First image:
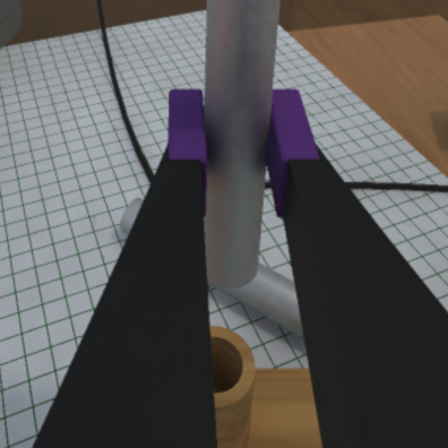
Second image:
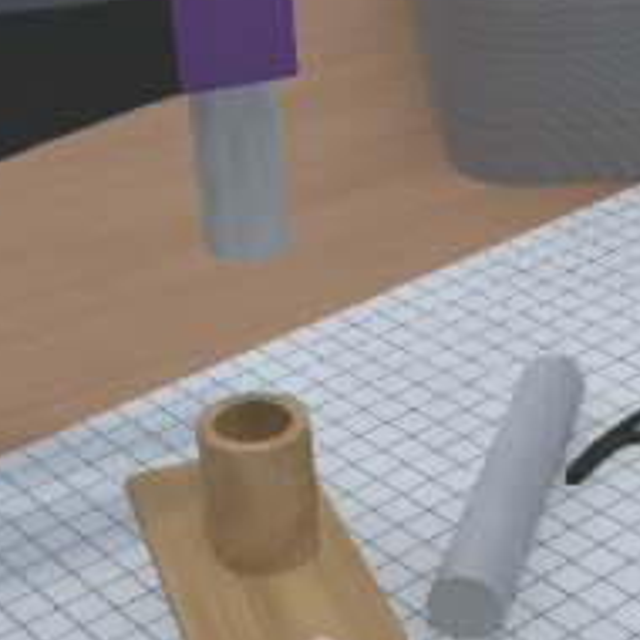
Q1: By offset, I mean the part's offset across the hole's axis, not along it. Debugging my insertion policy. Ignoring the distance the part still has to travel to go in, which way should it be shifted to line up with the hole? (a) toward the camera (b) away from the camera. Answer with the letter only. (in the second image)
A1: b
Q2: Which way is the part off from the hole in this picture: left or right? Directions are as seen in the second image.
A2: right
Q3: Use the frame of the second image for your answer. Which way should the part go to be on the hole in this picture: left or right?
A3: left
